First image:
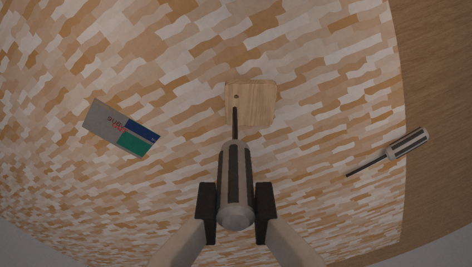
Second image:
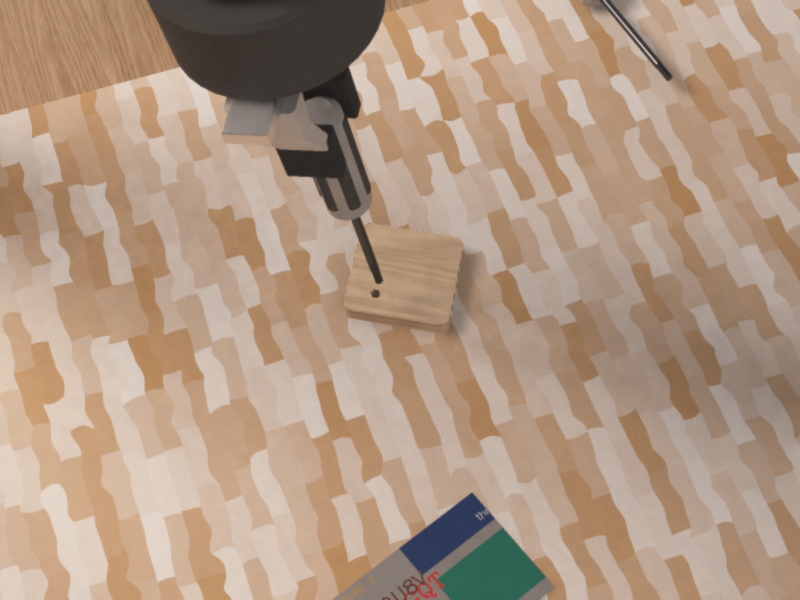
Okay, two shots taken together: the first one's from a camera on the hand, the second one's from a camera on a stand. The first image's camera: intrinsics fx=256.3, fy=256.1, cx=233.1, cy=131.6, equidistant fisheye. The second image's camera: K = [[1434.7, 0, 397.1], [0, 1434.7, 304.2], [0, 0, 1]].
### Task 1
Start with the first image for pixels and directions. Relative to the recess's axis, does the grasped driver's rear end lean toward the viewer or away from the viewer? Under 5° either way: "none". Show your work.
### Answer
Leading end at (234, 108)
50 mm back along its center line: (235, 139)
If it were straight, that would be at (234, 150)
The difference has a component of 9.6 px toward the viewer
At about 0.96 px/mm, that's 9.6 / 0.96 = 10.0 mm
Its rear end leans asin(10.0 / 50) = 12° that way, so its leading end points away from the viewer
Answer: toward
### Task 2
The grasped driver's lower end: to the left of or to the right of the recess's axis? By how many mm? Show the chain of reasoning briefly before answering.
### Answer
Leading end at (234, 108), recess at (236, 96)
Gap along the axis ≈ 15.1 mm
Pushed straight in, it lands at (234, 98)
Its miss has a component of 1.3 px to the left
Scale that way ≈ 1.09 px/mm
Offset = 1.3 / 1.09 = 1.2 mm
Answer: left, 1.2 mm
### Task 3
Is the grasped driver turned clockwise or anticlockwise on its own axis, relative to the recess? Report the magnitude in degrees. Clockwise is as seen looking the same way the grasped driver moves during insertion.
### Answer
Can't tell exactly from this view: probably between 5° clockwise and 24° anticlockwise. I'd look again from closer, or from another side.
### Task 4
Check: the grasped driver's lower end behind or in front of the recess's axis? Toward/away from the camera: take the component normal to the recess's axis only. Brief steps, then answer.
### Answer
The first image: leading end at (234, 108), recess at (236, 96)
The second image: leading end at (379, 280), recess at (375, 293)
Let g be the gap along the axis, d the offset away from the first image's camera, and s the offset to the right in the first image
s ≈ -1.2 mm
In the first image it looks 10.2 mm out along the axis: 0.58 g + 0.82 d = 10.2
In the second image it looks 1.6 mm across the axis (right is positive): 0.98 d + 0.19 s = 1.6
Solving: g = 14.9 mm, d = 1.9 mm
Answer: behind
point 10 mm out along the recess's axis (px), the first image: (236, 103)
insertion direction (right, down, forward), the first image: [0.01, -0.69, 0.73]
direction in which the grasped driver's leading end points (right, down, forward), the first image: [0.00, -0.53, 0.85]
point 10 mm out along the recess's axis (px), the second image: (375, 283)
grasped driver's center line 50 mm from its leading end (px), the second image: (356, 219)
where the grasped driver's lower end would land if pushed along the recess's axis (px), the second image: (379, 296)
